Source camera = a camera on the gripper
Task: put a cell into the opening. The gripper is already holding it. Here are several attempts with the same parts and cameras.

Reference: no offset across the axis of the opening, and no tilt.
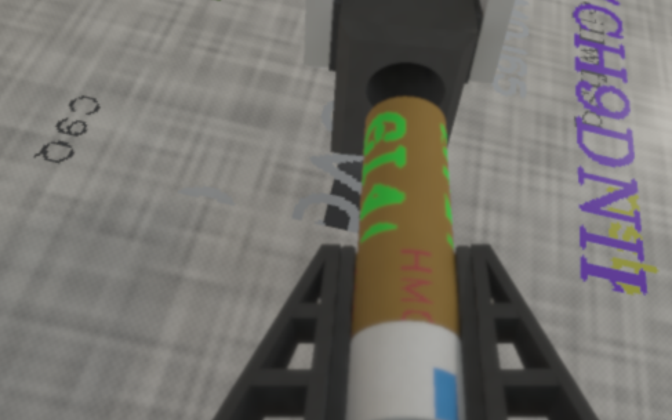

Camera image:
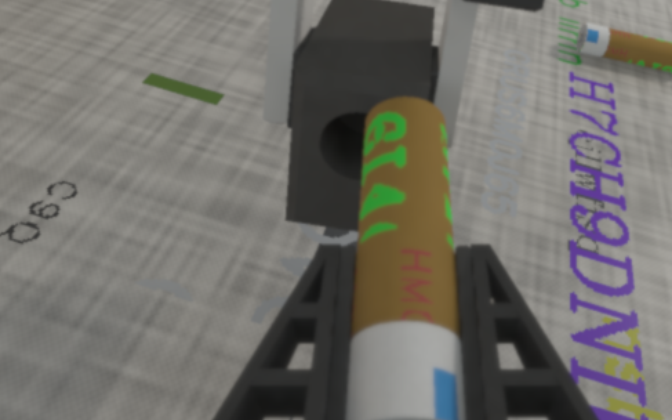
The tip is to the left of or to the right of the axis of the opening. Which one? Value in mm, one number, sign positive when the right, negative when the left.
7.6
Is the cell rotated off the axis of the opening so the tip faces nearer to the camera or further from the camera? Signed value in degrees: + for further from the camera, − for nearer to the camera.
-16.0
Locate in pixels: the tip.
(405, 123)

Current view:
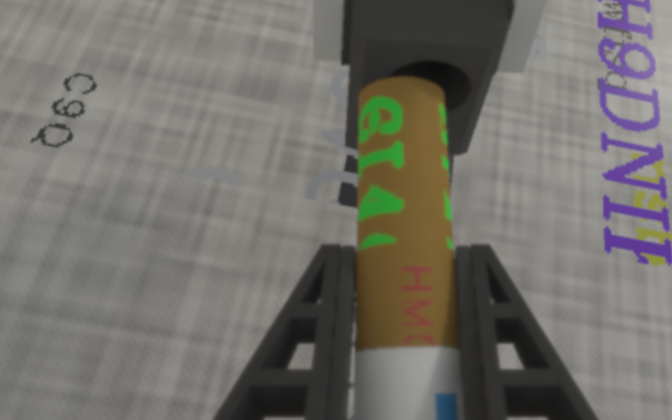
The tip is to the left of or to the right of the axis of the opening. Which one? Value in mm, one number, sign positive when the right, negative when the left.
-4.4
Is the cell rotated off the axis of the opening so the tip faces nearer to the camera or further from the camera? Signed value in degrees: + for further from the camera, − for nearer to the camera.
-11.0
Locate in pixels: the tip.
(401, 95)

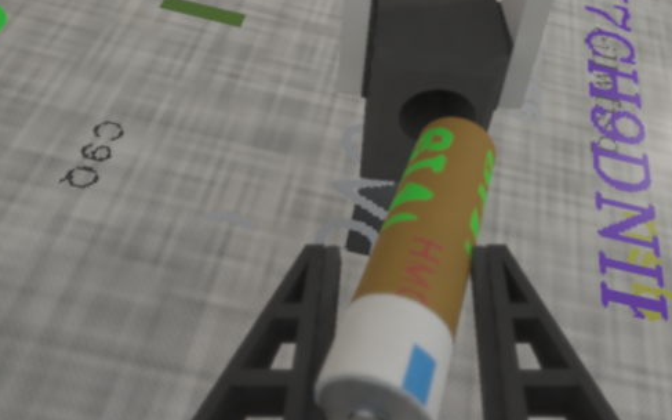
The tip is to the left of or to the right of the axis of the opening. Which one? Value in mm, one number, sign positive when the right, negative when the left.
3.3
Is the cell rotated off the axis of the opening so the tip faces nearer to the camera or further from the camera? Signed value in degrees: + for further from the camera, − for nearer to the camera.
10.8
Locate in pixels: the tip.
(457, 148)

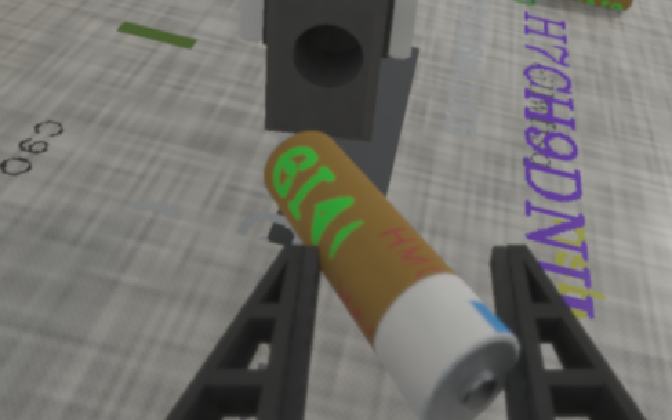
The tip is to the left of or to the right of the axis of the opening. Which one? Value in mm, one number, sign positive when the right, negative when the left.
0.0
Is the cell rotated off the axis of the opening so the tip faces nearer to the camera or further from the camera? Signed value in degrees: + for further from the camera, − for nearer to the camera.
10.9
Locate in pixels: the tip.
(300, 165)

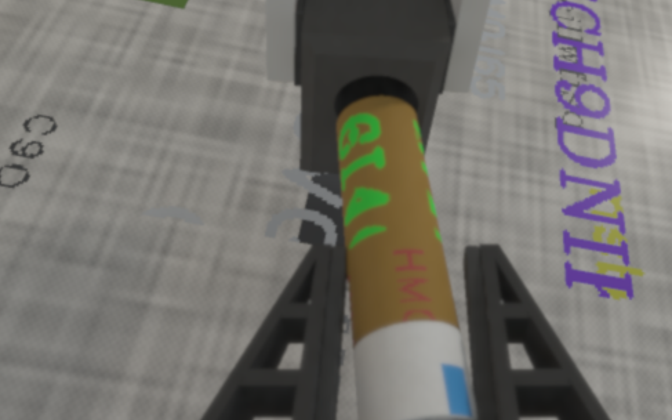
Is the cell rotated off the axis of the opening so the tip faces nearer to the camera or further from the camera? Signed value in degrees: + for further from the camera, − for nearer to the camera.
-0.6
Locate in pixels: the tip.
(376, 122)

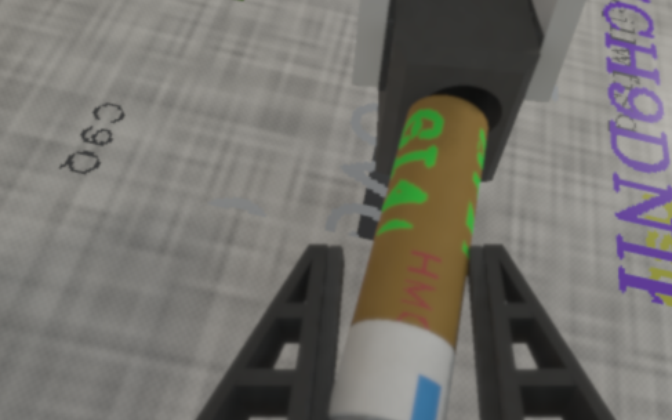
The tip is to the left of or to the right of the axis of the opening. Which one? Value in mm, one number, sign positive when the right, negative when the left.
-2.4
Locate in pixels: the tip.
(447, 122)

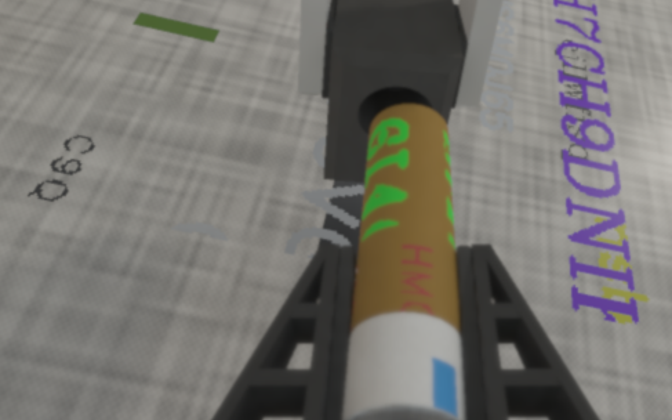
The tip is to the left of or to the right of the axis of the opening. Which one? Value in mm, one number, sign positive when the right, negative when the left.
2.5
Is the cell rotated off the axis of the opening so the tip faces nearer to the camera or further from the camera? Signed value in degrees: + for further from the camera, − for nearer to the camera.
0.0
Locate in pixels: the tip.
(409, 132)
